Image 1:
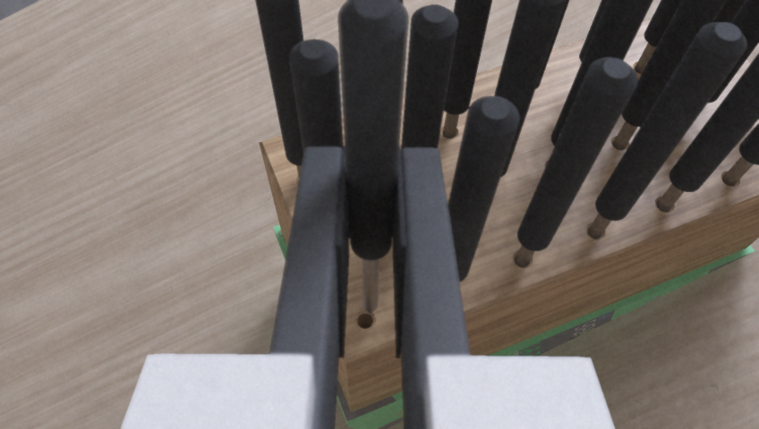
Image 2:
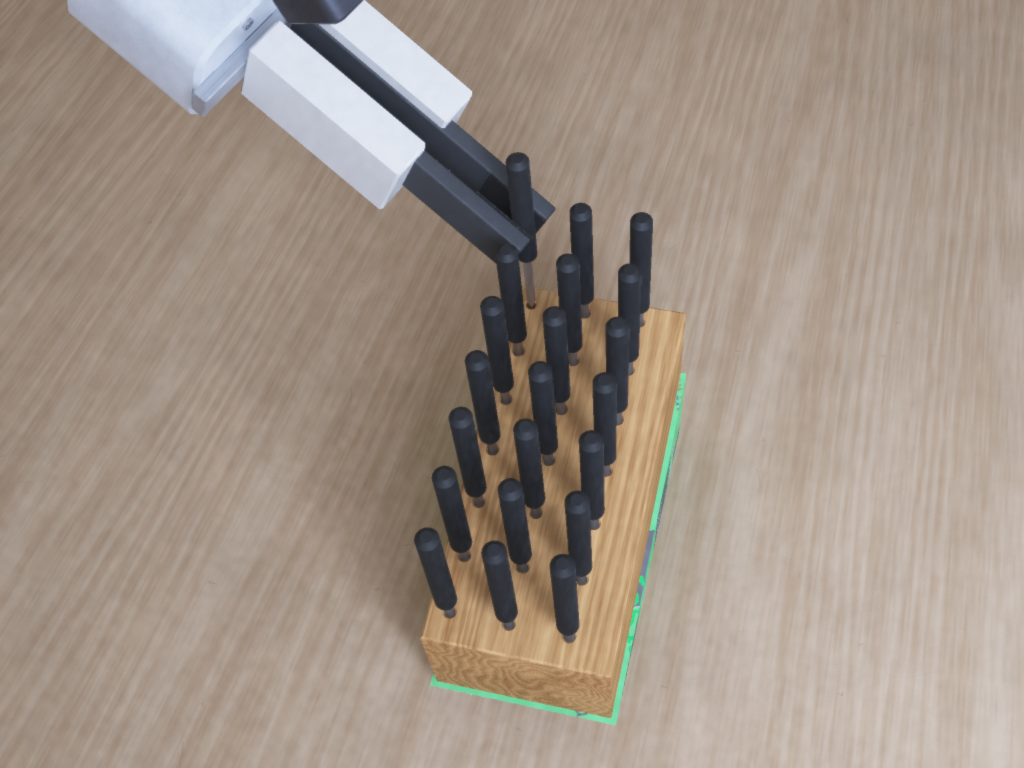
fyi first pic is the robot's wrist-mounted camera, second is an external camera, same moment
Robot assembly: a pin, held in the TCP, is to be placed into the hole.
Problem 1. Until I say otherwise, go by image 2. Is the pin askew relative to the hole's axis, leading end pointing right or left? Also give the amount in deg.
0 degrees
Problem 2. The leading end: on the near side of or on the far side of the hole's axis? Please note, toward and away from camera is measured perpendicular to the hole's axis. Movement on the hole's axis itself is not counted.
Near side
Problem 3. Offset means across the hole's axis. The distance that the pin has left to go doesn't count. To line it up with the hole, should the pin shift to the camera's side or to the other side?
the other side
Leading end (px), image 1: x=370, y=312
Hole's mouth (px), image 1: x=365, y=320
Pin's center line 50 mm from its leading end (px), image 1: x=371, y=216
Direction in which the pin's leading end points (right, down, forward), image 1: [-0.01, 0.49, 0.87]
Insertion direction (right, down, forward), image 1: [-0.01, 0.49, 0.87]
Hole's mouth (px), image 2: x=530, y=304
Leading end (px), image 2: x=531, y=306
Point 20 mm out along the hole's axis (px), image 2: x=528, y=278
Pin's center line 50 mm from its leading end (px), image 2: x=525, y=238
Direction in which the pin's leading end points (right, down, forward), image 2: [0.06, 0.47, 0.88]
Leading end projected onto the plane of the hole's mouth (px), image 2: x=532, y=308
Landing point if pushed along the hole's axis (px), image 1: x=370, y=314
